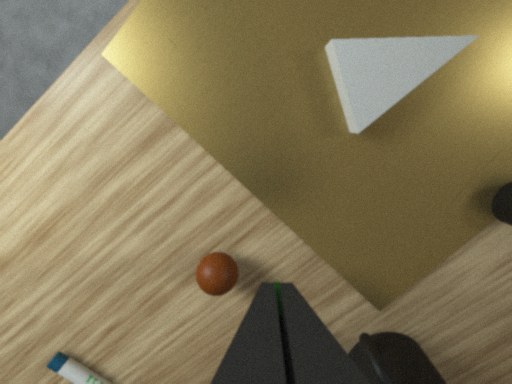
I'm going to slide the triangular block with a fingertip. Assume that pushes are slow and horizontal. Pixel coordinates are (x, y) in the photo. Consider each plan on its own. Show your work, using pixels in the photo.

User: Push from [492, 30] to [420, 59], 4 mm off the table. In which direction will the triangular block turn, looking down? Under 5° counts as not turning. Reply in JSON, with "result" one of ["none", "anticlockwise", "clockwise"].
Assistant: Center of mass: [382, 73]
The line of the push goes through the center of mass.
That leaves almost no lever to turn it.
Answer: {"result": "none"}

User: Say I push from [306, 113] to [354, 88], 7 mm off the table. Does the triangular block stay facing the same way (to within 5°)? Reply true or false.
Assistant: Center of mass: [382, 73]
The line of the push goes through the center of mass.
That leaves almost no lever to turn it.
Answer: true

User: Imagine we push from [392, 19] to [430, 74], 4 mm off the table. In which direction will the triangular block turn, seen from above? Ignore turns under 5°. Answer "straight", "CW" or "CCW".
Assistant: Center of mass: [382, 73]
Looking along the push, its line passes 27 mm left of the center of mass.
Pushing on the left turns it clockwise.
Answer: CW

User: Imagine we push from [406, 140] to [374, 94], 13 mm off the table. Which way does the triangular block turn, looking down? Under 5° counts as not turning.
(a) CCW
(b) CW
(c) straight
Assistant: Center of mass: [382, 73]
Looking along the push, its line passes 14 mm left of the center of mass.
Pushing on the left turns it clockwise.
Answer: b

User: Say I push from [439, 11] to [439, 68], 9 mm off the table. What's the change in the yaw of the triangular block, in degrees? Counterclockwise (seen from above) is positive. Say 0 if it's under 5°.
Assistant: Center of mass: [382, 73]
Looking along the push, its line passes 39 mm left of the center of mass.
Pushing on the left turns it clockwise.
Answer: -30
